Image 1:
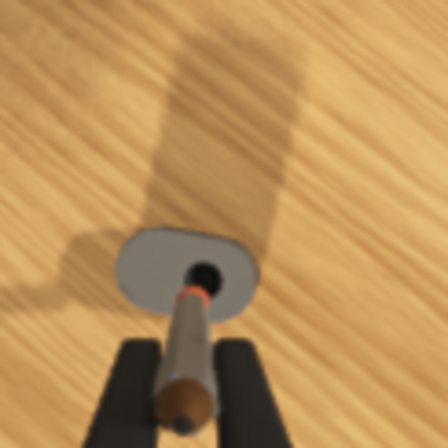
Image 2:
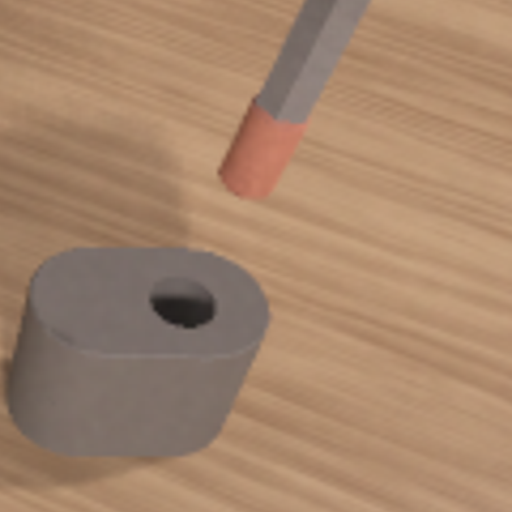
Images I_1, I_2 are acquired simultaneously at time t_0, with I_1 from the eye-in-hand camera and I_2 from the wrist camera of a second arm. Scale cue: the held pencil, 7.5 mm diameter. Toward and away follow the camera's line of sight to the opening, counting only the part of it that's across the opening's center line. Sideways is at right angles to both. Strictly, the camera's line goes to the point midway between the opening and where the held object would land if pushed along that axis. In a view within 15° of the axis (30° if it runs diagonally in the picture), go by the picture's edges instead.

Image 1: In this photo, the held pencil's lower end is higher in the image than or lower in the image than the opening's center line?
lower
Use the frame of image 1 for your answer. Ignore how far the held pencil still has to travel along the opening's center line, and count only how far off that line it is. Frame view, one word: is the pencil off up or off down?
down
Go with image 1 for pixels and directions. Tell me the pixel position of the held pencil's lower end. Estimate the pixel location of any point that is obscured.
(192, 302)
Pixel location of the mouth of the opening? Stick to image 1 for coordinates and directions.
(203, 281)
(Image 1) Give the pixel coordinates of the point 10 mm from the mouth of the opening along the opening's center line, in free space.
(199, 284)
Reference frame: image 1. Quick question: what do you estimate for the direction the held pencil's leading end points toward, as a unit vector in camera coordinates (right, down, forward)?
[0.00, 0.14, 0.99]
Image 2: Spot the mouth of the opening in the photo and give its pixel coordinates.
(182, 301)
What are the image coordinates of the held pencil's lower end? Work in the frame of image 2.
(243, 184)
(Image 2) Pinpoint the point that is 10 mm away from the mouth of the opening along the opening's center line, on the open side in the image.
(199, 256)
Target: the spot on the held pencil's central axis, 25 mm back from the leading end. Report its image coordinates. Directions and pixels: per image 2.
(323, 28)
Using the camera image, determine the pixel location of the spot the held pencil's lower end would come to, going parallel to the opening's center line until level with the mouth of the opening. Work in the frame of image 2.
(191, 317)
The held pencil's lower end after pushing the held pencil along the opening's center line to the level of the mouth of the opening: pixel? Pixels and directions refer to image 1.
(204, 293)
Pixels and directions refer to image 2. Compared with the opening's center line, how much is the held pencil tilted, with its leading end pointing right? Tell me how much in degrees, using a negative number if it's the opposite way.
-5
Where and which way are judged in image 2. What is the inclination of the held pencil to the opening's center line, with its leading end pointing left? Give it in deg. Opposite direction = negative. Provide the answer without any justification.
+5
